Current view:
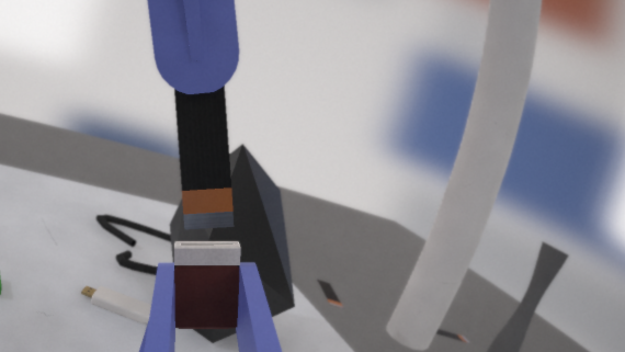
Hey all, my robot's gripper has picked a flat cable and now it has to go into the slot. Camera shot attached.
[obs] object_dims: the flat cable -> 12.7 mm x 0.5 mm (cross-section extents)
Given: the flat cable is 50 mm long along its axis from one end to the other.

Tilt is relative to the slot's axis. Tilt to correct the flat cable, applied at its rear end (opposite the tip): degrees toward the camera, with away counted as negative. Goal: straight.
7°

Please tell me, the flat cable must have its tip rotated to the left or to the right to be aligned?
To the left.

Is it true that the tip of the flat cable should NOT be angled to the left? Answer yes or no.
no

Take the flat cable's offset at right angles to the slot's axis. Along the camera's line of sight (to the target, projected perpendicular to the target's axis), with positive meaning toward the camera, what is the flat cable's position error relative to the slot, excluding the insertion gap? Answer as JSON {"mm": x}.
{"mm": -3.5}

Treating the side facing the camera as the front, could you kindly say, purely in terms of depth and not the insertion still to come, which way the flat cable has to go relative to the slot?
Toward the front

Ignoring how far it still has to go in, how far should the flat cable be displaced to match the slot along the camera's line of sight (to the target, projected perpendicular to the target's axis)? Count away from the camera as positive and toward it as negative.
-3.5 mm
